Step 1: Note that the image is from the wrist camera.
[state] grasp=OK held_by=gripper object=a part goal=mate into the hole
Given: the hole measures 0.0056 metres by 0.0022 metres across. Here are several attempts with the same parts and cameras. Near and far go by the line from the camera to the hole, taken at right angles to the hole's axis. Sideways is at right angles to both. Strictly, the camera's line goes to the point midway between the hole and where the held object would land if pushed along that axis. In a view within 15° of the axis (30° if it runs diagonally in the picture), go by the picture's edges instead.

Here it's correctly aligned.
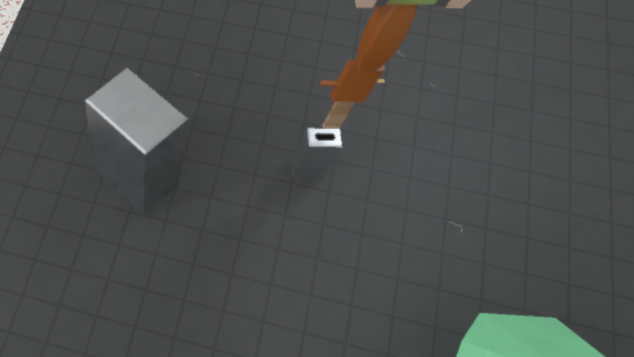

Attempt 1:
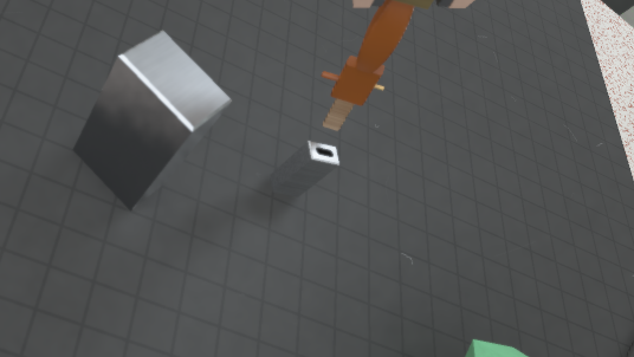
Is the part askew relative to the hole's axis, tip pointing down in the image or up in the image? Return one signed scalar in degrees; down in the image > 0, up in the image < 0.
+12
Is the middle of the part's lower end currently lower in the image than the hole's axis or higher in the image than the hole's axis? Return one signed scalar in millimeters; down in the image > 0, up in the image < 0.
-4.5
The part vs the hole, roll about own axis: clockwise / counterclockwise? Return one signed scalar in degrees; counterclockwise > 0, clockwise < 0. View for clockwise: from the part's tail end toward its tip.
-23
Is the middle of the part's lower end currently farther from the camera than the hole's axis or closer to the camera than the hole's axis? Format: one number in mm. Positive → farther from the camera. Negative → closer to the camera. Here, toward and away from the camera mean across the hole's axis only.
+5.0
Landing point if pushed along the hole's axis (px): (322,133)
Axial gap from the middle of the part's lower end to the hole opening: 3.7 mm
